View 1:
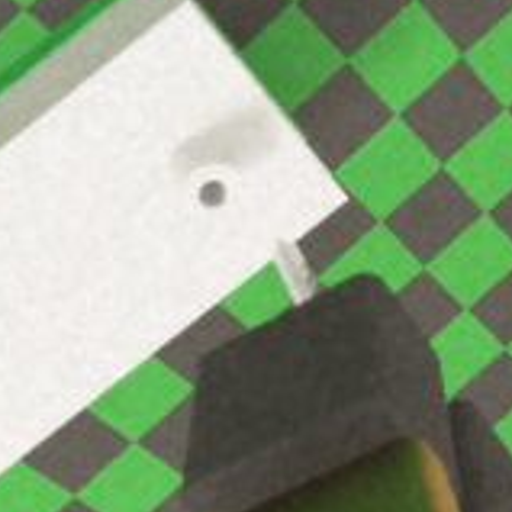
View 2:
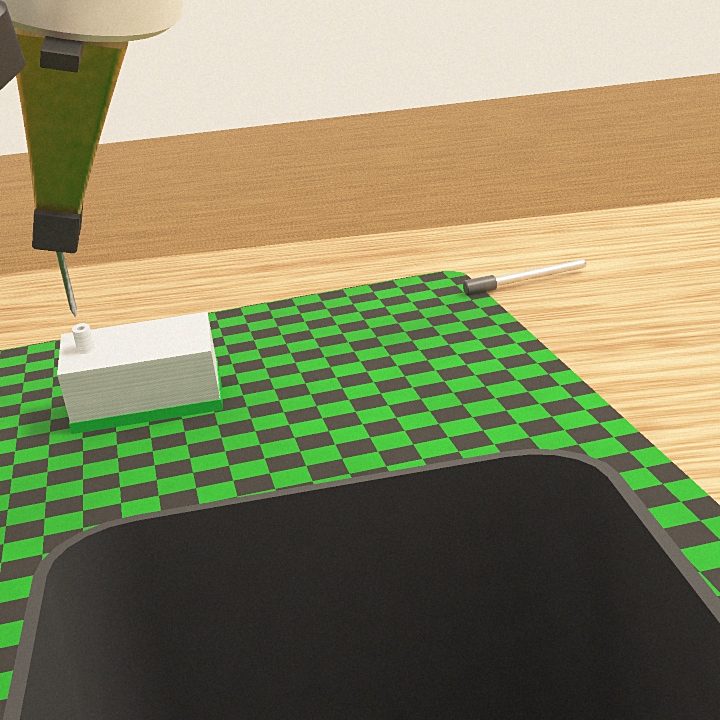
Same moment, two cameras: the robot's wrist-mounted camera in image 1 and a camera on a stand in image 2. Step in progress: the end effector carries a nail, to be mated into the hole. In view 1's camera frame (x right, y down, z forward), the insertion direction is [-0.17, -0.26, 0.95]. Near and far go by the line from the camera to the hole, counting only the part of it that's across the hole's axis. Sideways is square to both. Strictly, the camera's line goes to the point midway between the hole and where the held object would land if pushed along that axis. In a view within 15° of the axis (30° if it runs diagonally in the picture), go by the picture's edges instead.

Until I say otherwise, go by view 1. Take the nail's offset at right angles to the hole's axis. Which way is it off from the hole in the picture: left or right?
Right
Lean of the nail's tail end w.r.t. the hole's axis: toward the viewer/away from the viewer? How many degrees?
0°
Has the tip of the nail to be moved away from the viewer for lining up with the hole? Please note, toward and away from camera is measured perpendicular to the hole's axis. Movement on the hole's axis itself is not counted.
No
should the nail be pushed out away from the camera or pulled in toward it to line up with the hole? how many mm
pulled in toward the camera, 8 mm
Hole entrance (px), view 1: (213, 195)
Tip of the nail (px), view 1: (278, 238)
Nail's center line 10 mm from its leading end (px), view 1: (299, 279)
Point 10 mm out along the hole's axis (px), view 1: (229, 231)
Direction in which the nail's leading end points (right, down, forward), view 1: [-0.17, -0.26, 0.95]
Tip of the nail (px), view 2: (75, 317)
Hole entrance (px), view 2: (80, 327)
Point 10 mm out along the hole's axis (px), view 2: (75, 305)
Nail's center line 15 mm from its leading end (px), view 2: (67, 284)
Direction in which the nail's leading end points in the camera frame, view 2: [0.08, 0.84, 0.54]
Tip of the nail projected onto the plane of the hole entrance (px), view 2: (75, 317)
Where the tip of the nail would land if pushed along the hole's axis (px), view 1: (278, 238)
